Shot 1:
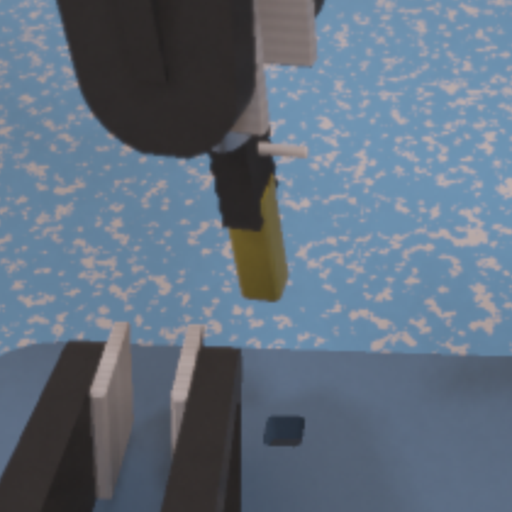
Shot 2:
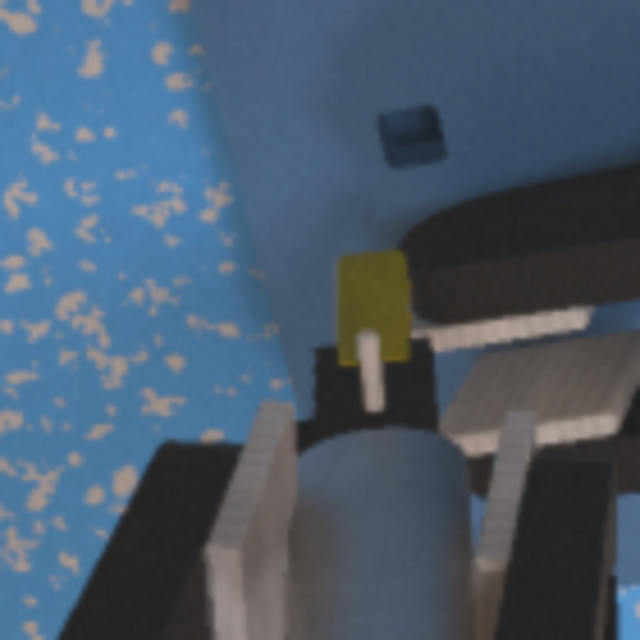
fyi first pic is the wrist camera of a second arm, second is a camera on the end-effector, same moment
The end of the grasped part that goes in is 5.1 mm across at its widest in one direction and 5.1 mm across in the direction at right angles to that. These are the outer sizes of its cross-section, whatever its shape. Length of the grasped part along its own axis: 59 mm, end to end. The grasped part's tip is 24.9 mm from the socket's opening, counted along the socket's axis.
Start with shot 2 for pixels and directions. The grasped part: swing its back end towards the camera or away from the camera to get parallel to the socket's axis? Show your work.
If it were straight, the grasped part would be seen about 28° from end-on
It's seen about 27° from end-on
Its back end leans 28 - 27 = 1° towards the camera, so its tip points away from the camera
Answer: away
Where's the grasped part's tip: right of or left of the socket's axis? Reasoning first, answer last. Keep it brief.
Tip at (373, 280), socket at (411, 137)
Gap along the axis ≈ 24.9 mm
Pushed straight in, it lands at (398, 141)
Its miss has a component of 12.8 px left
Scale that way ≈ 12.01 px/mm
Offset = 12.8 / 12.01 = 1.1 mm
Answer: left
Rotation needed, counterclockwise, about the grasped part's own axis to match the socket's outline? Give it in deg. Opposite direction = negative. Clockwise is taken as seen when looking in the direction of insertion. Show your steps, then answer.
Across its tip, its midline runs from (338, 283) to (407, 277)
Matched to the socket, that would run from (339, 287) to (407, 273)
So it's rolled about 7° clockwise
Answer: +7
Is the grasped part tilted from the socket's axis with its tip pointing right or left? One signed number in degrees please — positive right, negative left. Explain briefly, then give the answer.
Tip at (373, 280)
30 mm back along its center line: (379, 499)
If it were straight, that would be at (332, 507)
The difference has a component of 45.2 px right
At about 16.19 px/mm, that's 45.2 / 16.19 = 2.8 mm
Its back end leans asin(2.8 / 30) = 5° that way, so its tip points left
Answer: -5
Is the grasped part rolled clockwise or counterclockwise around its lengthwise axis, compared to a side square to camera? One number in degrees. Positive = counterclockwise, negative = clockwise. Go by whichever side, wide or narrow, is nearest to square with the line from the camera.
+3
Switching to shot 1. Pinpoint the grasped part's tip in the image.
(265, 286)
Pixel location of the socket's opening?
(284, 430)
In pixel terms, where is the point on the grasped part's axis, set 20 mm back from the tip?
(243, 161)
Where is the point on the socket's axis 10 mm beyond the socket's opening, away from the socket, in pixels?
(277, 378)
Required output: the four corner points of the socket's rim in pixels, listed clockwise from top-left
(267, 414), (306, 416), (301, 447), (261, 445)
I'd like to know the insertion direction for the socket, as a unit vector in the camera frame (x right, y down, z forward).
[0.07, 0.80, 0.60]
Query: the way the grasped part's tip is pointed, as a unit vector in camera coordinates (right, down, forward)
[0.09, 0.73, 0.67]
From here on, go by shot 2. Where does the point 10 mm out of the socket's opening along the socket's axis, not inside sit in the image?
(403, 189)
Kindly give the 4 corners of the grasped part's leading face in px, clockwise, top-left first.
(335, 253), (404, 247), (410, 307), (341, 314)
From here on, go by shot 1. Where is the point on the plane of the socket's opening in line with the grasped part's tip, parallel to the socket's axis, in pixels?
(284, 423)
